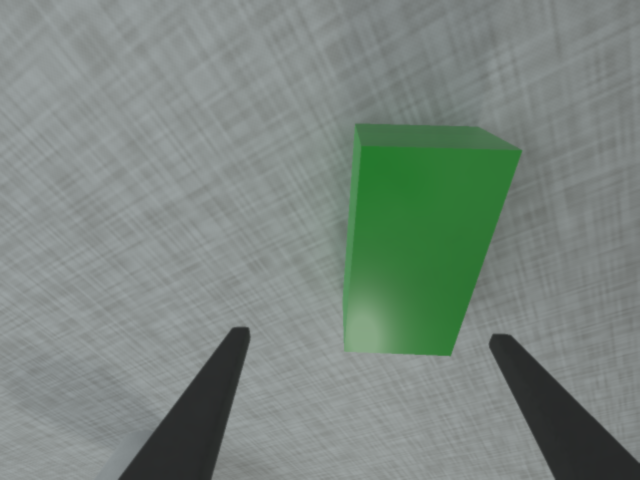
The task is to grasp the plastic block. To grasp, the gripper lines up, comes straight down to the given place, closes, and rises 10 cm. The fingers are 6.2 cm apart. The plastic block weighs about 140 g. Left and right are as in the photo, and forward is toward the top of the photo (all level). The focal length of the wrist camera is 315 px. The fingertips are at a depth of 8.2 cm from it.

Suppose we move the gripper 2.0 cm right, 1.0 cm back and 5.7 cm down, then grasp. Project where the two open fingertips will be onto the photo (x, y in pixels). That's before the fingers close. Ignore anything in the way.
(329, 249) and (475, 251)

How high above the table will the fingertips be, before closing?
1.8 cm

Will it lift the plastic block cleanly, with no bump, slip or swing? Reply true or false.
true

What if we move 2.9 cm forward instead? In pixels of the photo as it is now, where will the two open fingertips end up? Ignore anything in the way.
(233, 239) and (526, 244)

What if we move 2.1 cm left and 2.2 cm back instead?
(190, 382) and (398, 389)

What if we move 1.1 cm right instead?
(292, 334) and (534, 340)

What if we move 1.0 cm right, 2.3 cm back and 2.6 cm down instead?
(300, 323) and (469, 327)
